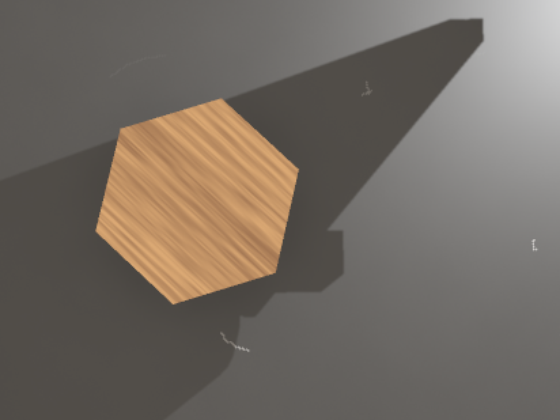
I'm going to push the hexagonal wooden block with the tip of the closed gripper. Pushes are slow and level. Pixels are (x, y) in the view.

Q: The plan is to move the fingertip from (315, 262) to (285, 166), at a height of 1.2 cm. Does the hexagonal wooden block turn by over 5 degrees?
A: Yes.
